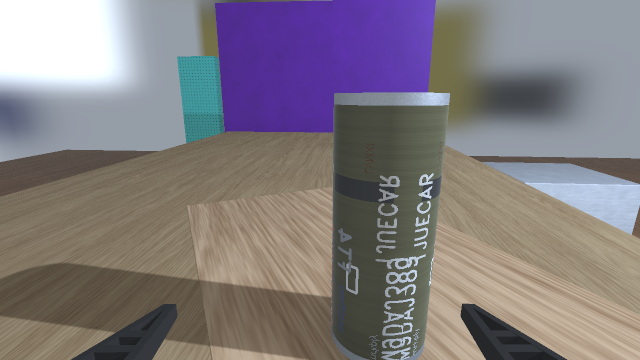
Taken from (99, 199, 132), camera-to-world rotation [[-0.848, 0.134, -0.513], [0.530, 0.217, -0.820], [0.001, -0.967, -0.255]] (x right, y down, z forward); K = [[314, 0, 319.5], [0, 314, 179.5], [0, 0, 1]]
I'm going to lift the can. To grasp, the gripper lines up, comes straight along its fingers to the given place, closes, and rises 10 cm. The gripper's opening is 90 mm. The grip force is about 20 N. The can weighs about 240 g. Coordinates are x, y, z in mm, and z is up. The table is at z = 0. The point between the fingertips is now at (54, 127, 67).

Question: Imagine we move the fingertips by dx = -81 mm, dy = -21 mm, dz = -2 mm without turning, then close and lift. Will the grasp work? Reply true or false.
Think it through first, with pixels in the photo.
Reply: Open fingertips: (344, 235) and (521, 235)
Their height above the table: 65 mm
Way in: a finger hits the can at (345, 237).
Answer: false
